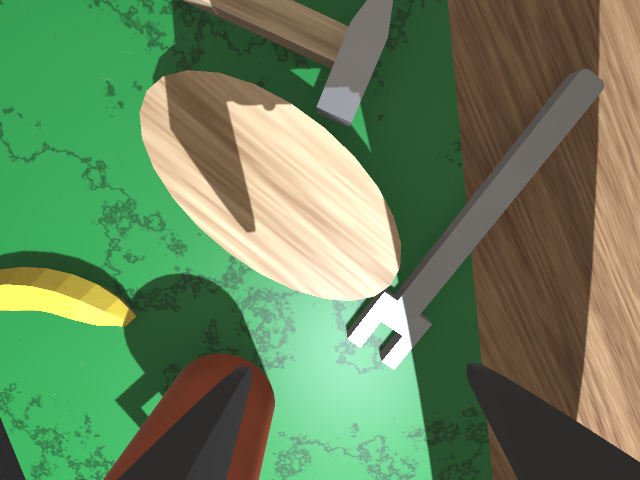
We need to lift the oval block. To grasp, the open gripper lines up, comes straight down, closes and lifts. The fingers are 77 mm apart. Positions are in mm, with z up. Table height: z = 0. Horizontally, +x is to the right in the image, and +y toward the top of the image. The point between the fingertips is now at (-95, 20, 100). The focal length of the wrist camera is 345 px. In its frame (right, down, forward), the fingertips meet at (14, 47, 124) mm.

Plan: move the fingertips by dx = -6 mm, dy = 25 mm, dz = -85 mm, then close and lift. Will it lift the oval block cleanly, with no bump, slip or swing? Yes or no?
No

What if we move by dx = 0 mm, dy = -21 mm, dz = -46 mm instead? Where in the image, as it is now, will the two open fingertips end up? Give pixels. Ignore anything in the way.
(272, 357) and (426, 355)

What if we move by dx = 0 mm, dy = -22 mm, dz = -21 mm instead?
(263, 391) and (443, 389)
